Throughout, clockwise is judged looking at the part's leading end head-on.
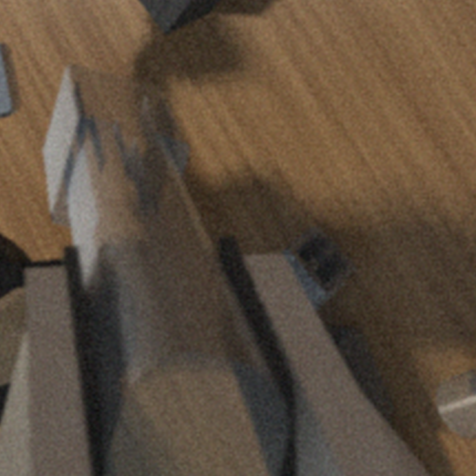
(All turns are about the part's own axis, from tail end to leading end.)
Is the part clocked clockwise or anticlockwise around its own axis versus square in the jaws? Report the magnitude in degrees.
Anticlockwise, 19°
